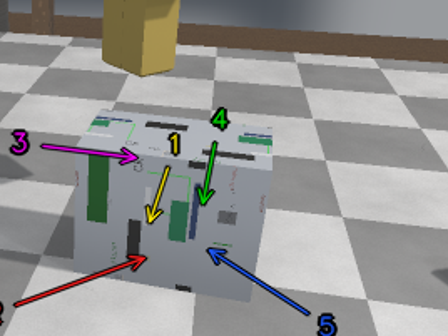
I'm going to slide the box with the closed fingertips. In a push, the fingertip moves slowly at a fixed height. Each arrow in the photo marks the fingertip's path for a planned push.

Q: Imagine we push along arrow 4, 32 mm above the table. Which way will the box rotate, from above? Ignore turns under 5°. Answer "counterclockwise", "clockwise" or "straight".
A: clockwise
